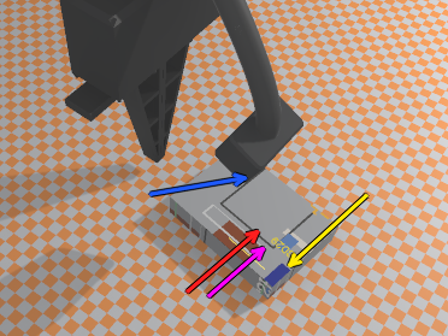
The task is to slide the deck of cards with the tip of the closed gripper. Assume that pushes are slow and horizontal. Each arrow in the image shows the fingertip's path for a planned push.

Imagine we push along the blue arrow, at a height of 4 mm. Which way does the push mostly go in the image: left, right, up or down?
right

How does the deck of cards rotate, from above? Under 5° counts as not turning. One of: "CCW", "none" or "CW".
CW
